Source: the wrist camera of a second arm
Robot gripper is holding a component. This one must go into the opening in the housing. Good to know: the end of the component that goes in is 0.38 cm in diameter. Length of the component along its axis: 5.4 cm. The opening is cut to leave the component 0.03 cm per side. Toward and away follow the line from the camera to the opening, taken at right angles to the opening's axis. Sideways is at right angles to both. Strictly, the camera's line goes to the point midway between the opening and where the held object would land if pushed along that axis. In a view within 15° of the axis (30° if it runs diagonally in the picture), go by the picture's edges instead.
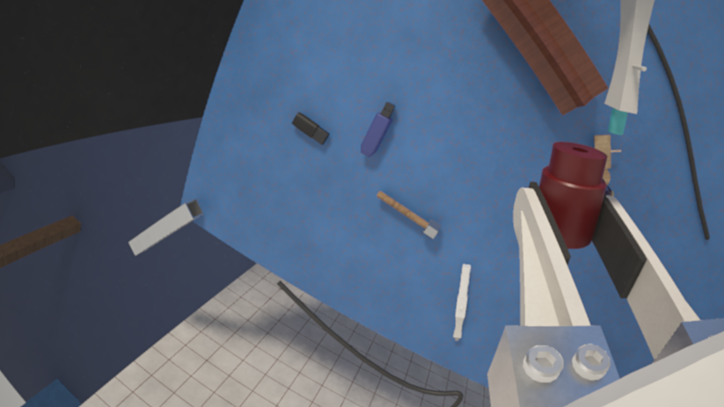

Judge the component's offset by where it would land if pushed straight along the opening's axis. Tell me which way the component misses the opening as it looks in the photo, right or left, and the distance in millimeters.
Right, 8 millimeters
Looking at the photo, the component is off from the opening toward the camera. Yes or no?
Yes
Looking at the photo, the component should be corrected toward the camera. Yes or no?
No
